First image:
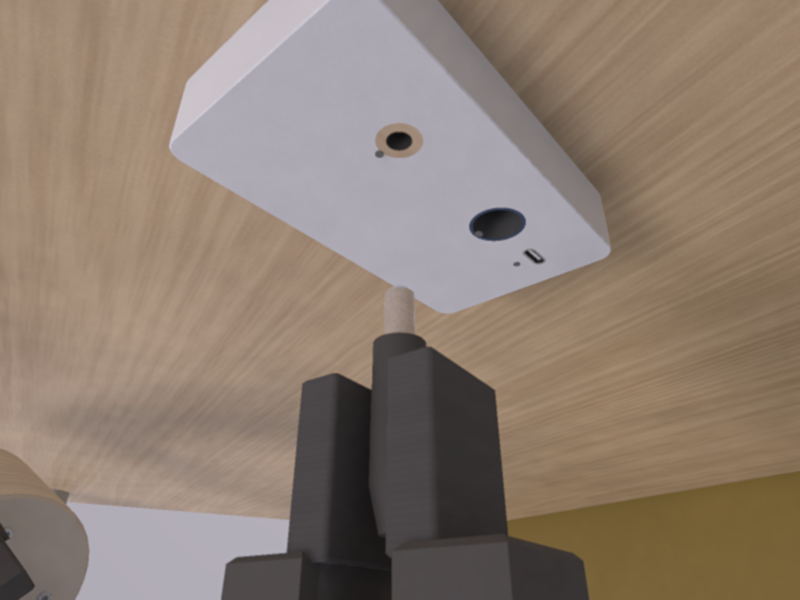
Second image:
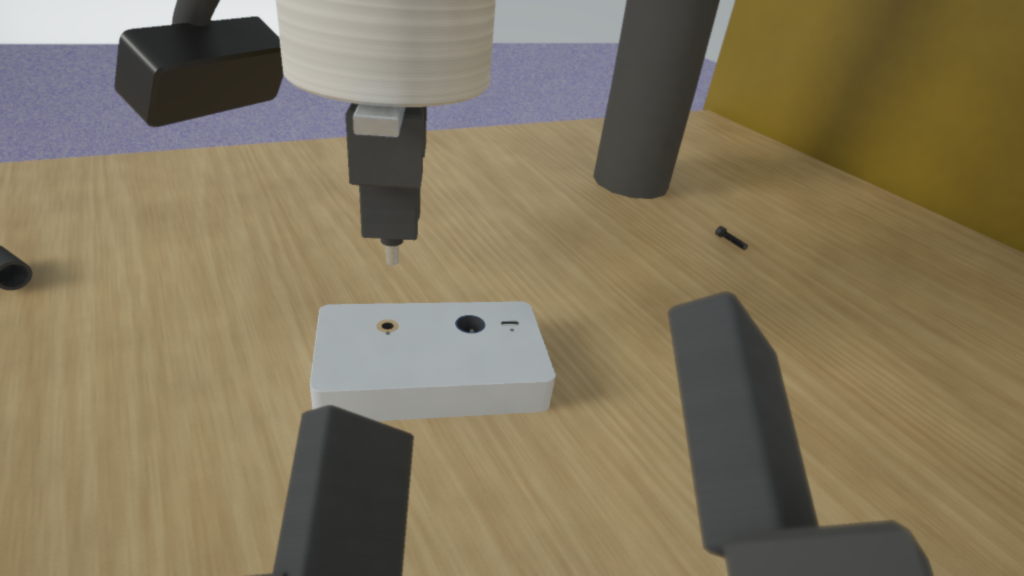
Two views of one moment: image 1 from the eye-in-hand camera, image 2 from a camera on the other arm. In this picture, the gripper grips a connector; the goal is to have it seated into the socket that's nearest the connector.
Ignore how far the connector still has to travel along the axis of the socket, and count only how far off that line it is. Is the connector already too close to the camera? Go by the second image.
Yes
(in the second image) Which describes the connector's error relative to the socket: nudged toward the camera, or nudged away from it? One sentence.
It's nudged toward the camera.
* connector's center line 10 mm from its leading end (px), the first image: (399, 339)
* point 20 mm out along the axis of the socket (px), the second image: (387, 290)
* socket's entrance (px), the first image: (399, 141)
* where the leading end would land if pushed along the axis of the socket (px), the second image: (392, 327)
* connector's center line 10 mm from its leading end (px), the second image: (392, 243)
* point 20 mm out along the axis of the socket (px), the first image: (398, 217)
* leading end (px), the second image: (392, 263)
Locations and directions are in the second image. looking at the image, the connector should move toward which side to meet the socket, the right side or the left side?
the left side
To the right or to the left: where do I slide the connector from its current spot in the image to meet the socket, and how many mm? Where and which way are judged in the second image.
To the left, 2.2 mm
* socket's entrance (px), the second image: (387, 326)
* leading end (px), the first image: (399, 290)
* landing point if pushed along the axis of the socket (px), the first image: (401, 149)
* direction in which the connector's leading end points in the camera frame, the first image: [0.00, -0.87, 0.50]
